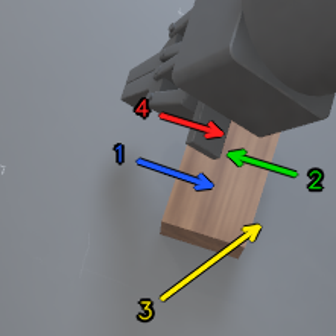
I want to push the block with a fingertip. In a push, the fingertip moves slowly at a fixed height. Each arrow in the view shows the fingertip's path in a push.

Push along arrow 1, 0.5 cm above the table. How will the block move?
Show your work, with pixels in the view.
The push goes from (139, 161) to (210, 185).
In the view, it goes mostly right.
The center of mass is at (219, 182). Projected to the push's height, it's at (218, 187).
The push's line passes through the center of mass.
Pushing right, through the center of mass, slides it with almost no turn.
Answer: It slides along with almost no turn.
